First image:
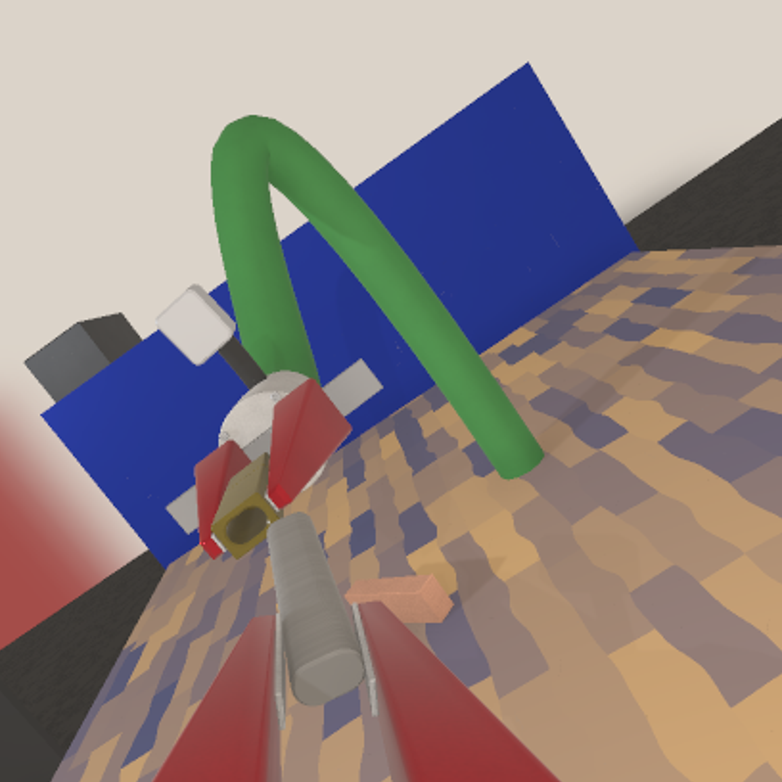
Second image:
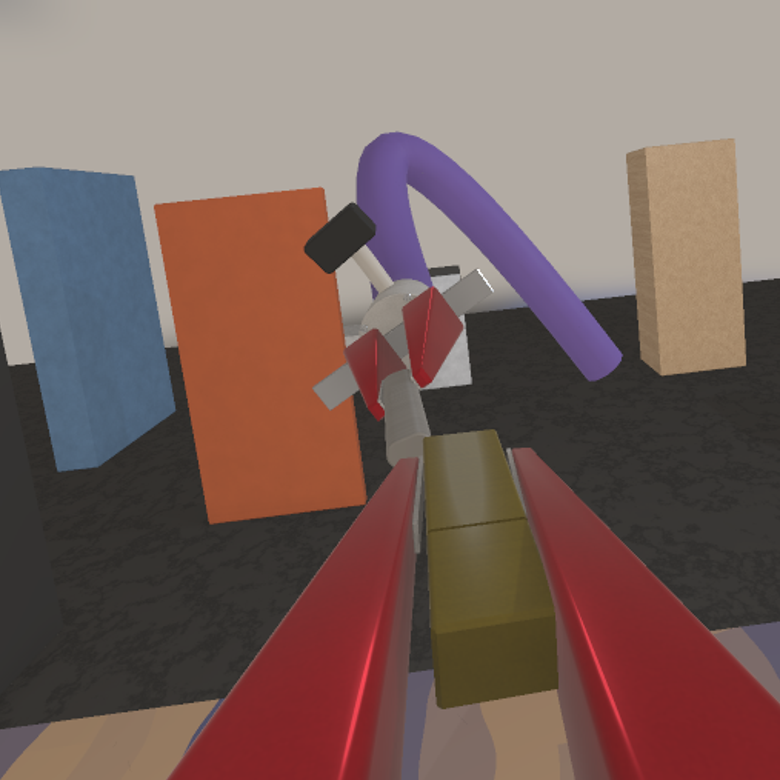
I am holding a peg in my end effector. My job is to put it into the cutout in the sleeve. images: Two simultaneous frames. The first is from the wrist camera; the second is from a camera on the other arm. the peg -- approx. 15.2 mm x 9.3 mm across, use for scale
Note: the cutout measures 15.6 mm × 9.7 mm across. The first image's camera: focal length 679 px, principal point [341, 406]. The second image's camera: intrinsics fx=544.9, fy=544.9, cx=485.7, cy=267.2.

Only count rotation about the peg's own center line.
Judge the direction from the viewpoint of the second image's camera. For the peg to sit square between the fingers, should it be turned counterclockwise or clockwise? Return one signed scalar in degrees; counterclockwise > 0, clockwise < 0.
16
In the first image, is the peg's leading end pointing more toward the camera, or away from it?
away
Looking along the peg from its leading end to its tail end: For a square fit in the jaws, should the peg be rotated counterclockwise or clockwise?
counterclockwise
